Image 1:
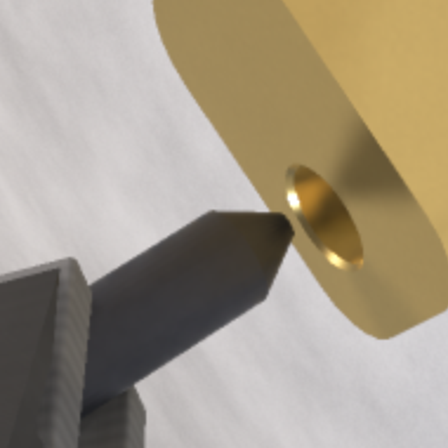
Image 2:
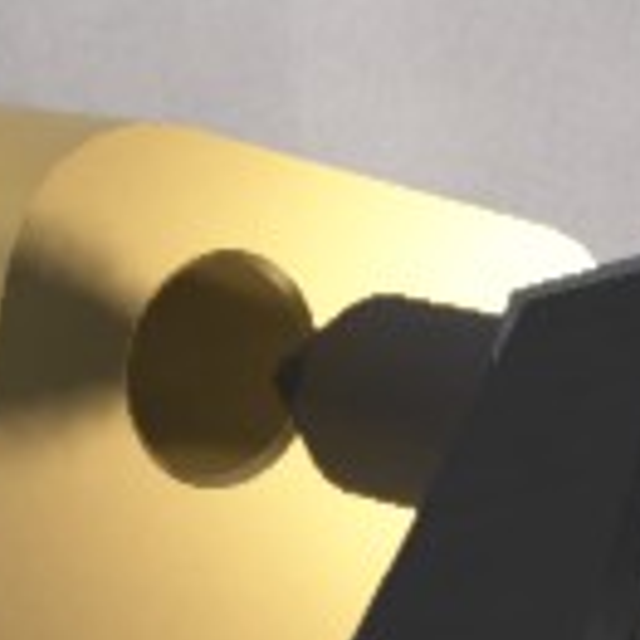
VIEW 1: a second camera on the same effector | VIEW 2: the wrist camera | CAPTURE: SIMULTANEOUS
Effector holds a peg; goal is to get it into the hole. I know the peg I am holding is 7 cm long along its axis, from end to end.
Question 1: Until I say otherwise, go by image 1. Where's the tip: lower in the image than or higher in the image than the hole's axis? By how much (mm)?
higher, 1.7 mm

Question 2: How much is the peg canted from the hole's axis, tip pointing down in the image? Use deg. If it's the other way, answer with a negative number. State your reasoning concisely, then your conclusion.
Tip at (285, 224)
20 mm back along its center line: (137, 318)
If it were straight, that would be at (138, 320)
The difference has a component of 2.5 px up in the image
At about 9.36 px/mm, that's 2.5 / 9.36 = 0.3 mm
Its back end leans asin(0.3 / 20) = 1° that way, so its tip points down in the image
So: 1

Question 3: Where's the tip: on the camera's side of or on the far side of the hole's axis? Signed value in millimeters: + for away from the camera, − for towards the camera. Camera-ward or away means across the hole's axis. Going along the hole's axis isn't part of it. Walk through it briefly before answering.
Image 1: tip at (285, 224), hole at (323, 218)
Image 2: tip at (295, 376), hole at (225, 369)
Let g be the gap along the axis, d the offset away from image 1's camera, and s the offset downward in image 1
s ≈ -1.7 mm
In image 1 it looks 3.8 mm out along the axis: 0.93 g + 0.38 d = 3.8
In image 2 it looks -0.4 mm across the axis (down is positive): -1.0 d - 0.05 s = -0.4
Solving: g = 3.9 mm, d = 0.5 mm
So: 0.5
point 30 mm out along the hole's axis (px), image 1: (101, 364)
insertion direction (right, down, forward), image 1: [0.80, -0.55, 0.23]
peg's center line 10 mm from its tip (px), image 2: (418, 404)
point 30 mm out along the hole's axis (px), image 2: (607, 449)
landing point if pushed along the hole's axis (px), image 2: (250, 367)
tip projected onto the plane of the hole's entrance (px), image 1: (313, 206)

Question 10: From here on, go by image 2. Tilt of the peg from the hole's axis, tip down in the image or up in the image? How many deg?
up, 1°

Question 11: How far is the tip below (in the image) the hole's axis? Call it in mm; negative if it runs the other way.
-0.4
